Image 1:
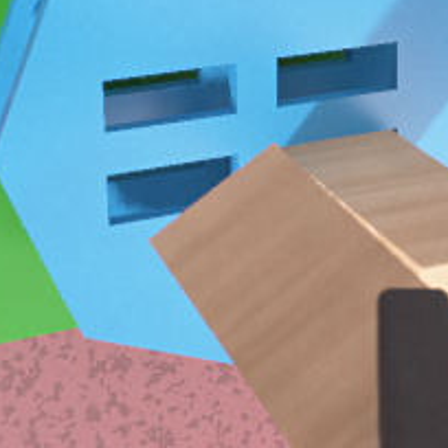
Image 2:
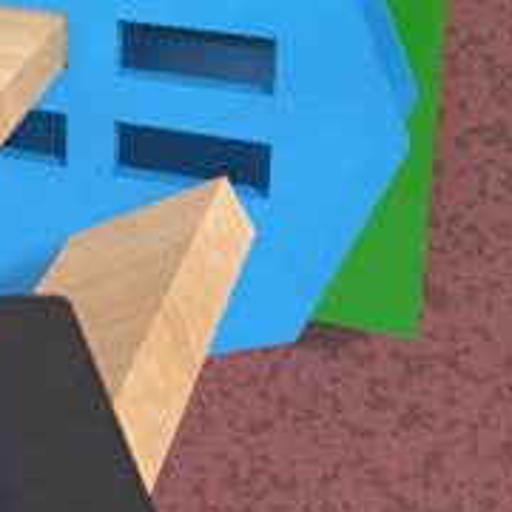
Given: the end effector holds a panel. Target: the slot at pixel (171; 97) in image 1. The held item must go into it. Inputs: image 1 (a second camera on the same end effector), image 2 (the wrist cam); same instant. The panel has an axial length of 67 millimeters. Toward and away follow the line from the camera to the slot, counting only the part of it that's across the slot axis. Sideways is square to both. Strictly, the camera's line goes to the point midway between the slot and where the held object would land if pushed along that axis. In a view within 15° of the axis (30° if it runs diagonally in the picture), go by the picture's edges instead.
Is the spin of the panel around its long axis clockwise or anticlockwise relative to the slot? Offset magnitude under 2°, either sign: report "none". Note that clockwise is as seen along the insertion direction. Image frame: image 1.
anticlockwise
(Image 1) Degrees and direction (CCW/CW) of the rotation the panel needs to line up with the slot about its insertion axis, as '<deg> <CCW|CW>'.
31 CW
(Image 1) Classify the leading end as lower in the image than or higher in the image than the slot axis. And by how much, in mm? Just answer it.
lower, 5 mm
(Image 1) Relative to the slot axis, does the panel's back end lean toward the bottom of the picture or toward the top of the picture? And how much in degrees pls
down, 2°
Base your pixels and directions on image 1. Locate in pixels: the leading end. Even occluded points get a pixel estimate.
[224, 209]
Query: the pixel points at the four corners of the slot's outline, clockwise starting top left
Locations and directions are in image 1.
[102, 80], [236, 63], [237, 113], [104, 133]
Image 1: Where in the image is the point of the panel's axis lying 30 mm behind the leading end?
[338, 340]
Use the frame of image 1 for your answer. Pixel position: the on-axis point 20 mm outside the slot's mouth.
[223, 146]
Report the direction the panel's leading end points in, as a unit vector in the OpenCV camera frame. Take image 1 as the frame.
[-0.39, -0.20, 0.90]
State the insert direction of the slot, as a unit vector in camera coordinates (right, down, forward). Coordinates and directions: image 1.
[-0.39, -0.16, 0.91]
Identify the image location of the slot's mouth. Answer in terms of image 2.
[190, 160]
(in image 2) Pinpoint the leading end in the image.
[161, 232]
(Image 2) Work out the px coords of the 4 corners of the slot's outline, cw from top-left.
[114, 120], [271, 144], [268, 200], [112, 175]
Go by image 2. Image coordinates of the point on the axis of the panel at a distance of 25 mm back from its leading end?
[94, 357]
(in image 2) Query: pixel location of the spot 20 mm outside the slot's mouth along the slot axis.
[150, 238]
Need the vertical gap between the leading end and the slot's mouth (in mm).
27 mm
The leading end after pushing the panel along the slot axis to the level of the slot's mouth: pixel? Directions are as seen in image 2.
[214, 126]
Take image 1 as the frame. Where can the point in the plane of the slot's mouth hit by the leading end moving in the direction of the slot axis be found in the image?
[153, 134]
